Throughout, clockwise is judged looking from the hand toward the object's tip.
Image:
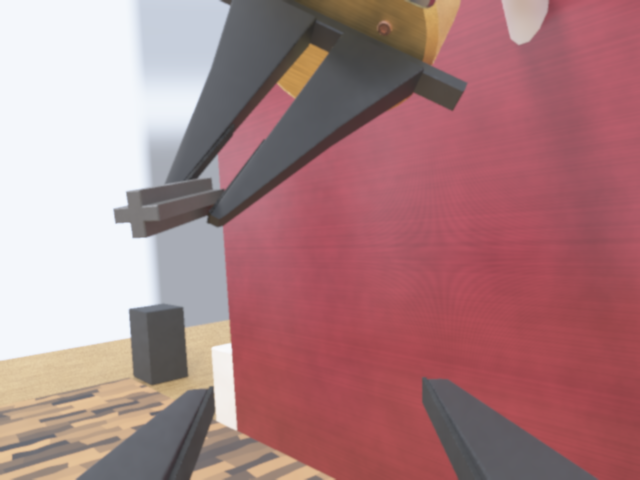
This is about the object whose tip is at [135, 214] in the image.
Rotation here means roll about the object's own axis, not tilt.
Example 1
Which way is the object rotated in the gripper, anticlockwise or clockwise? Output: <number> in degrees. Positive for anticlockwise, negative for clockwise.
-30
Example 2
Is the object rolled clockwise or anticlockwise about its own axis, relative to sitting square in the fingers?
Clockwise
